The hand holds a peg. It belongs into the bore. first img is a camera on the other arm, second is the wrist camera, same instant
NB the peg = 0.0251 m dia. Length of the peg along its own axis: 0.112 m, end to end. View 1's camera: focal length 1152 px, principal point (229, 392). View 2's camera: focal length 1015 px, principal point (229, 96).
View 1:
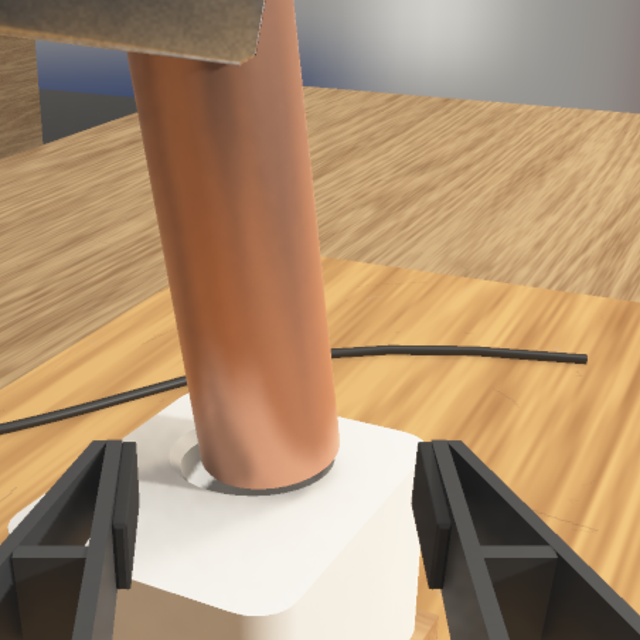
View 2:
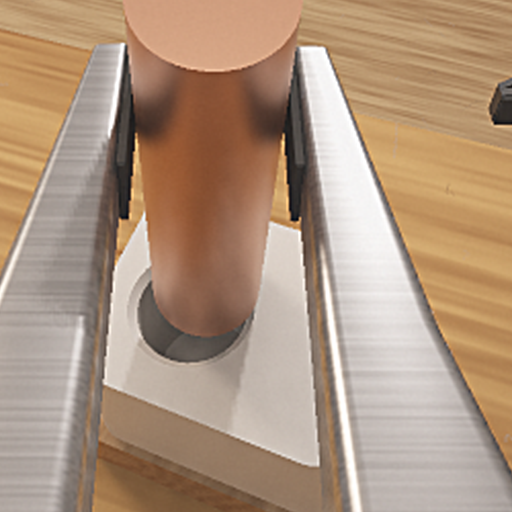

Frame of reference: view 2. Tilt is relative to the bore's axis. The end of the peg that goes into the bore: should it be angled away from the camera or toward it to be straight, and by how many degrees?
Toward the camera, 8°

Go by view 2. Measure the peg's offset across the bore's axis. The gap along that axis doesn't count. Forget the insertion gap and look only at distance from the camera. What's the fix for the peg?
Move it toward the camera.

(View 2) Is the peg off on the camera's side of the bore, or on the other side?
the other side

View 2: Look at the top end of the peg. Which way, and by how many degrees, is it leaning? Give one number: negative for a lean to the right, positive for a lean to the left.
-5°

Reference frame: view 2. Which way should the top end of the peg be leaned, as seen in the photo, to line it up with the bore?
Left

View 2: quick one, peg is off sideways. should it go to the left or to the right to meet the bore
to the left
